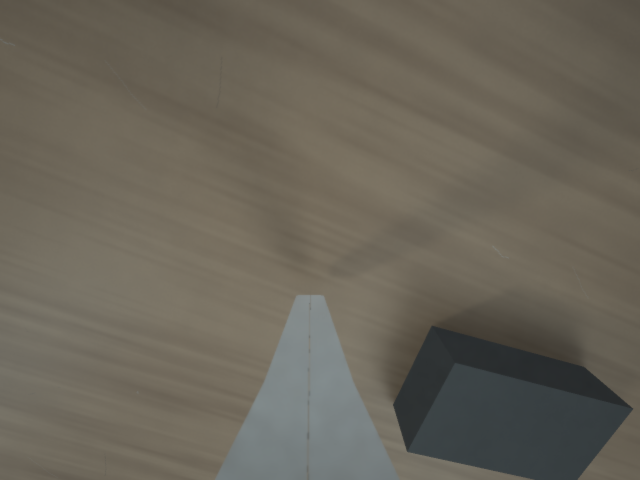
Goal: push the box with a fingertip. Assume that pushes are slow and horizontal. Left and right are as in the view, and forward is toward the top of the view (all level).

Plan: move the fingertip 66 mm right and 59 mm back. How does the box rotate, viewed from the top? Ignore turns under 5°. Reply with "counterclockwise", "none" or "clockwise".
counterclockwise

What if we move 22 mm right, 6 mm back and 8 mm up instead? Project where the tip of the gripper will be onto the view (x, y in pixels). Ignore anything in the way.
[372, 325]
